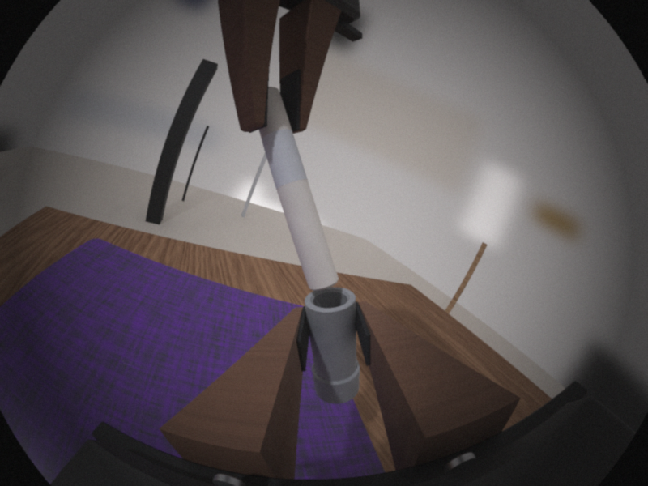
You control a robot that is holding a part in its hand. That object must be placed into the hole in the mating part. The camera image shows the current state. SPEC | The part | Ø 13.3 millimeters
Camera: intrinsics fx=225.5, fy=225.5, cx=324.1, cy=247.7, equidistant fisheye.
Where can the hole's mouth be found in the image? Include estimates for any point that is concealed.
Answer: (329, 297)
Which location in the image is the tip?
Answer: (324, 284)
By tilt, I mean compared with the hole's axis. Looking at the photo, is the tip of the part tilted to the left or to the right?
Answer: To the right.
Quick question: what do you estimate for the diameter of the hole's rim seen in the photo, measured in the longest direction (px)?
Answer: 35 px
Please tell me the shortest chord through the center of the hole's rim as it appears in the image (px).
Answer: 17 px
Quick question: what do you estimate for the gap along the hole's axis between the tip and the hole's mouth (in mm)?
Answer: 4.2 mm
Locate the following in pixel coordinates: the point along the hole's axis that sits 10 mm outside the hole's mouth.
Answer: (328, 276)
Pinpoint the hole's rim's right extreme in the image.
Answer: (347, 296)
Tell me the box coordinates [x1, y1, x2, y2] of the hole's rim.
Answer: [312, 289, 347, 306]
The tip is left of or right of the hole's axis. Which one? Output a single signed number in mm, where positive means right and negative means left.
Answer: -1.9
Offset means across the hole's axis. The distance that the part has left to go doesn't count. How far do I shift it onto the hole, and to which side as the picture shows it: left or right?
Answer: 1.9 mm to the right
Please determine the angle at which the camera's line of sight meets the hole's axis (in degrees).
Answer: 61°
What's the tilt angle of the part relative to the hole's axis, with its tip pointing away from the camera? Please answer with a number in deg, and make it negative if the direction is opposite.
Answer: -6
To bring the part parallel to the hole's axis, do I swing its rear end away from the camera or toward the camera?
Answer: toward
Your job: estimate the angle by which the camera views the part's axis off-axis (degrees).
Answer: 72°
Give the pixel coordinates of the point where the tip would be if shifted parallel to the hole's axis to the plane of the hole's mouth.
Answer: (325, 293)
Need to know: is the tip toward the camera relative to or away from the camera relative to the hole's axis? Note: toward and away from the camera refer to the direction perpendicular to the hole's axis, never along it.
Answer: away
